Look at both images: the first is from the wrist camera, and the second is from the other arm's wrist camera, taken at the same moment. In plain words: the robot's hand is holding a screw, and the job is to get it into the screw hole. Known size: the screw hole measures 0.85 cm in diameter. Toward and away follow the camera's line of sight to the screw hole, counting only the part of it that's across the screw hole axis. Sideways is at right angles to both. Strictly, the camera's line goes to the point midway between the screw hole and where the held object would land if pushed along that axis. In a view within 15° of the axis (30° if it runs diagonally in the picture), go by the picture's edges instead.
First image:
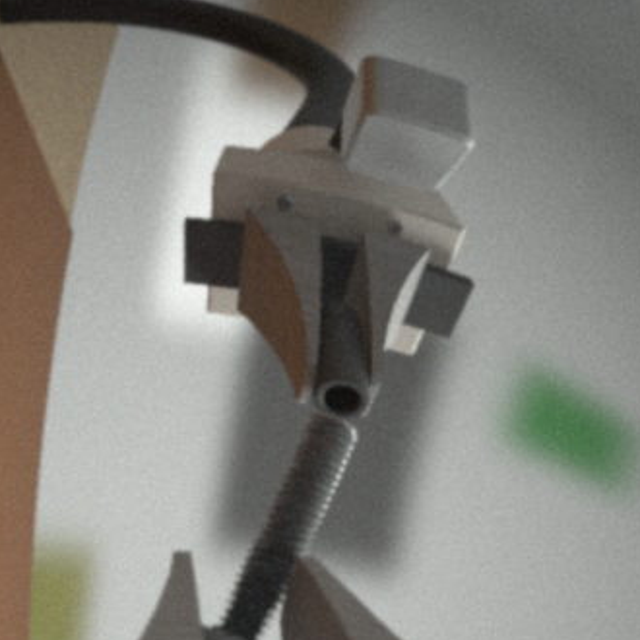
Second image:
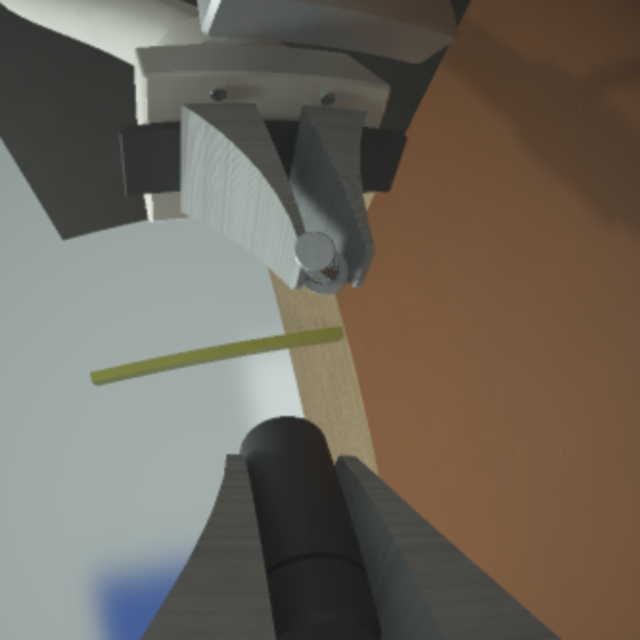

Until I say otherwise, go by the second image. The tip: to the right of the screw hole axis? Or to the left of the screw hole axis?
right

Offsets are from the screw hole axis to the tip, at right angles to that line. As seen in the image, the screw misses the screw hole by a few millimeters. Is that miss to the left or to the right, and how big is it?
To the right, 18 mm

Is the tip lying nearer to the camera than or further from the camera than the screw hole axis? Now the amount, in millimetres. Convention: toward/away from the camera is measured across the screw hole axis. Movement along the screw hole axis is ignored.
nearer, 17 mm

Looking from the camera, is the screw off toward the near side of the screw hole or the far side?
Near side

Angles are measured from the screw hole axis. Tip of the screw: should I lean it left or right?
Right.

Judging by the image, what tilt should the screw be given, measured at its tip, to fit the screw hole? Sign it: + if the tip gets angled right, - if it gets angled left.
6°

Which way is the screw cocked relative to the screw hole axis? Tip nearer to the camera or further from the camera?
nearer

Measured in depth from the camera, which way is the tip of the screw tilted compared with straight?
Toward the camera
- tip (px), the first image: (333, 427)
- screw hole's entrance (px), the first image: (341, 400)
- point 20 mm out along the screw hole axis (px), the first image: (343, 468)
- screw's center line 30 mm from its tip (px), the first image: (250, 608)
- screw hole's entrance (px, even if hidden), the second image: (283, 451)
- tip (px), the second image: (314, 251)
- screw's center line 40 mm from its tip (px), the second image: (324, 272)
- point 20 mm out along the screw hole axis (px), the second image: (269, 385)
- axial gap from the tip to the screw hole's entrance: 32 mm
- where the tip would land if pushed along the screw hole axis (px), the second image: (363, 309)
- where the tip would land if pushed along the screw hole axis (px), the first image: (327, 312)

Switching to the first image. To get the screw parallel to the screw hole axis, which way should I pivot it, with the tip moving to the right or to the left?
left

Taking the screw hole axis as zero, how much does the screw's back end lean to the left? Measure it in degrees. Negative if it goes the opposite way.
21

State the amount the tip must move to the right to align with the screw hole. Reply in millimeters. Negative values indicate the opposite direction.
2

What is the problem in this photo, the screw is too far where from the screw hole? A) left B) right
A
